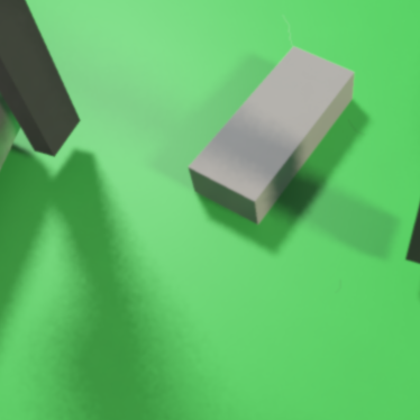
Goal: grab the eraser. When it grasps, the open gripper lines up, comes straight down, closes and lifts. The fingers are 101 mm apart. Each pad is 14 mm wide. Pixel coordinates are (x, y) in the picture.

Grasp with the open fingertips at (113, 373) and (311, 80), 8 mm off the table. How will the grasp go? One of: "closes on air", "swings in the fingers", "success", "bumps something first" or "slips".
bumps something first
